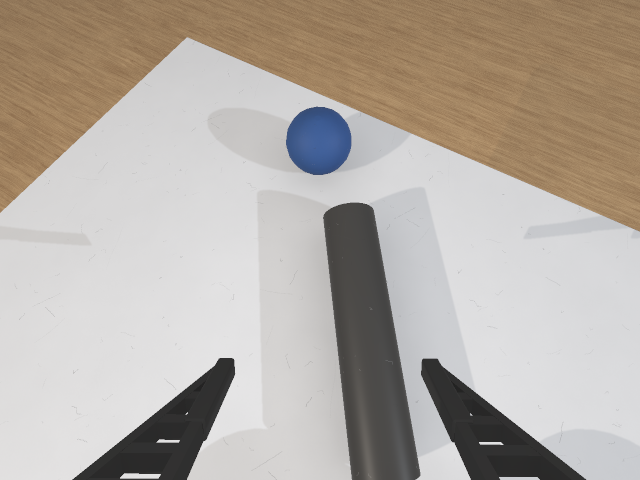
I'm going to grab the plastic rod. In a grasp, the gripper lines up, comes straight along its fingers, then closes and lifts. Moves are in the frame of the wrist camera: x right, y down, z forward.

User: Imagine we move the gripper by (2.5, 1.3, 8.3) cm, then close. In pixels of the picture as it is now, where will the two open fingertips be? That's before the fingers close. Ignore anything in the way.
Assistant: (311, 335) and (421, 335)

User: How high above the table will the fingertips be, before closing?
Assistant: 3.5 cm

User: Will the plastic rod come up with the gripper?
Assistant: No
